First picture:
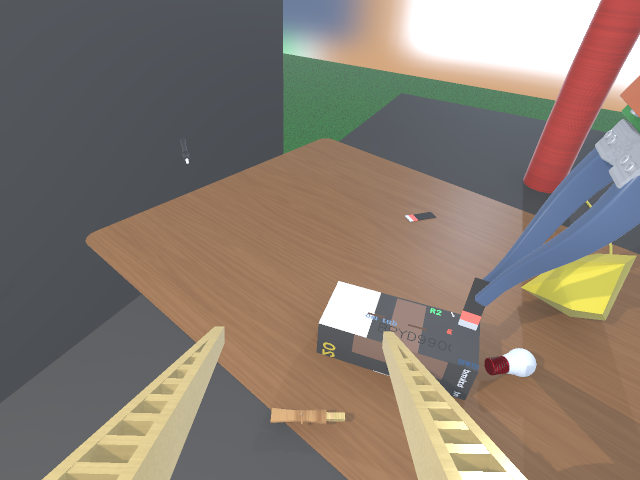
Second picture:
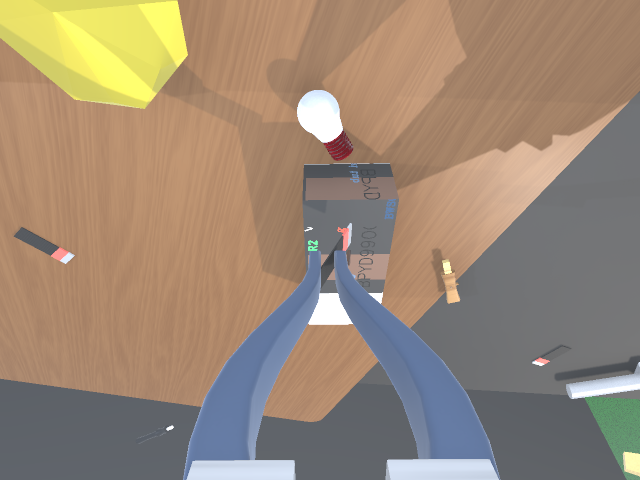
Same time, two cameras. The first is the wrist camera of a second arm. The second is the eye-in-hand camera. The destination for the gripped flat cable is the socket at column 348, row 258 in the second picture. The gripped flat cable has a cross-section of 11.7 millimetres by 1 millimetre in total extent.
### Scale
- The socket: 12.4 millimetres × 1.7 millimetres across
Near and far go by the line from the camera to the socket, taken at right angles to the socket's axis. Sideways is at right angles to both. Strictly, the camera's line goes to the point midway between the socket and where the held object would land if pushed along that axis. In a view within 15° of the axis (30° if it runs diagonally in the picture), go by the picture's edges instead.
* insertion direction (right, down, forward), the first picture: [-0.05, 0.80, 0.59]
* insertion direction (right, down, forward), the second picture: [0.00, -0.69, 0.73]
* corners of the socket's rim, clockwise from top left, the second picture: (347, 250), (350, 250), (349, 265), (346, 265)
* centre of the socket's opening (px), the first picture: (417, 327)
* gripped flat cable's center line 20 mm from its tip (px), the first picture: (477, 299)
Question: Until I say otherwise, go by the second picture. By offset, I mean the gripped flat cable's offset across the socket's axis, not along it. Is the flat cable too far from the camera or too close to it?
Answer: Too close to the camera, by 29.4 mm.
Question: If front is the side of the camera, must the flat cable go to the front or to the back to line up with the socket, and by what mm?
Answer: To the back, 29.4 mm.
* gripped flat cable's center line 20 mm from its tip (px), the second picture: (333, 259)
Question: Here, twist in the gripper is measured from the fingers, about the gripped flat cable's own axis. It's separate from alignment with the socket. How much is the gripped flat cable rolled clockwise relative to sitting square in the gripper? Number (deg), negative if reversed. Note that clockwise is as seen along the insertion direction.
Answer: 1.0
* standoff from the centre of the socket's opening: 0.0114 m
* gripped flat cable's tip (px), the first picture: (466, 327)
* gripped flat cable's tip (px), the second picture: (350, 233)
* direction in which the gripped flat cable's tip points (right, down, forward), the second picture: [0.43, -0.57, 0.70]
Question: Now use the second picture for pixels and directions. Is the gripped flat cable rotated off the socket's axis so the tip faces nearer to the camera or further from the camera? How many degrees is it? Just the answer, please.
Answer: 7.5 degrees further
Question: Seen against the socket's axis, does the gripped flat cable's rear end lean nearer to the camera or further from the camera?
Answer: nearer
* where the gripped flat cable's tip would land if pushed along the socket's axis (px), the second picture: (348, 217)
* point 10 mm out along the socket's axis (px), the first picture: (420, 317)
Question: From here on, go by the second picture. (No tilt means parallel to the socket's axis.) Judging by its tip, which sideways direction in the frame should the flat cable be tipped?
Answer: Left
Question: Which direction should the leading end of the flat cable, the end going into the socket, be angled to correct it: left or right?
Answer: left
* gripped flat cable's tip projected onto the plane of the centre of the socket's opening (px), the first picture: (462, 338)
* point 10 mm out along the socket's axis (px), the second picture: (349, 272)
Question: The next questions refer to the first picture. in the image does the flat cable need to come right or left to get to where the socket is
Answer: left
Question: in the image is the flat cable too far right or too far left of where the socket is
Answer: too far right
